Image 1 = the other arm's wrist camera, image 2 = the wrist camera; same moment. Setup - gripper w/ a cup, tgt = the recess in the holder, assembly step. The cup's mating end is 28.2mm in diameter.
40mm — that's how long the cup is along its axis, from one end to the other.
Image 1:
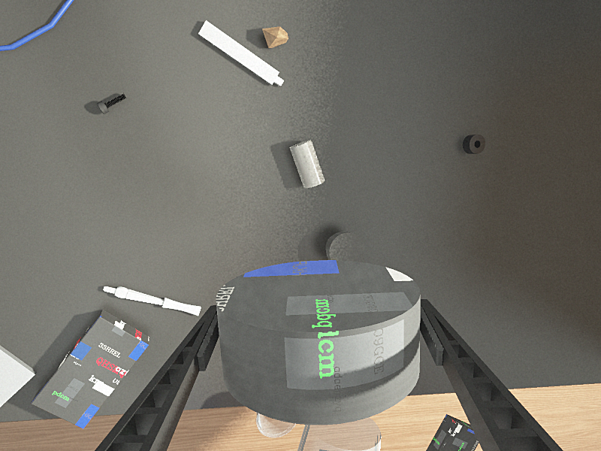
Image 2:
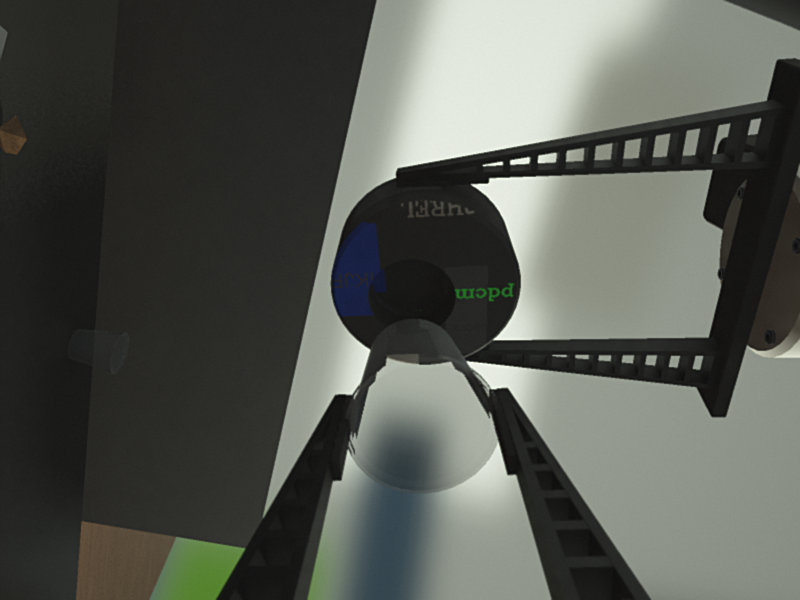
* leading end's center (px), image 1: [343, 425]
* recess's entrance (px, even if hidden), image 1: [325, 357]
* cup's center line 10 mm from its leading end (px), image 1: [339, 450]
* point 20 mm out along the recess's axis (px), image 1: [327, 406]
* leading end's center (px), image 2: [412, 359]
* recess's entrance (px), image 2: [411, 298]
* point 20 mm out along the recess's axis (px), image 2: [411, 330]
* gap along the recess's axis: 28.2 mm
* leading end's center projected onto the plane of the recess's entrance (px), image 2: [413, 311]
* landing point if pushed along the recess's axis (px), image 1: [341, 357]
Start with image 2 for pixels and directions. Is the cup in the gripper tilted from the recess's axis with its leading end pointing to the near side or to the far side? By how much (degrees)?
far side, 12°
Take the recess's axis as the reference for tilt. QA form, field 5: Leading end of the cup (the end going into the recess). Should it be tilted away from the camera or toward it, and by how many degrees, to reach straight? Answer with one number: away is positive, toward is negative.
-12°
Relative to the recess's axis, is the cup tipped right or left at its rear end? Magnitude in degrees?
right, 4°
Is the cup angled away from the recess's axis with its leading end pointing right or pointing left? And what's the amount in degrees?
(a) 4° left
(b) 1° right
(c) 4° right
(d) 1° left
a
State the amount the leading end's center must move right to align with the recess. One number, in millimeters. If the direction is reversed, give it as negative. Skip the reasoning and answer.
-0.5
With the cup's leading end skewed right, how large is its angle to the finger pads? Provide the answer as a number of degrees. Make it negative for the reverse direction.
-4
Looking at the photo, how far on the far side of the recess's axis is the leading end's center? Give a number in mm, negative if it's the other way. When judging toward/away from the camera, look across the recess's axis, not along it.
5.8
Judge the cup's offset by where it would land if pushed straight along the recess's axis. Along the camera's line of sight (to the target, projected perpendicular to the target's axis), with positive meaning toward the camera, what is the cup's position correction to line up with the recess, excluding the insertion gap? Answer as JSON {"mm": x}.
{"mm": 5.8}
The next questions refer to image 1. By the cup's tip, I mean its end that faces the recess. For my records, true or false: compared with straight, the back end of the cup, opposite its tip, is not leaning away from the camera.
True
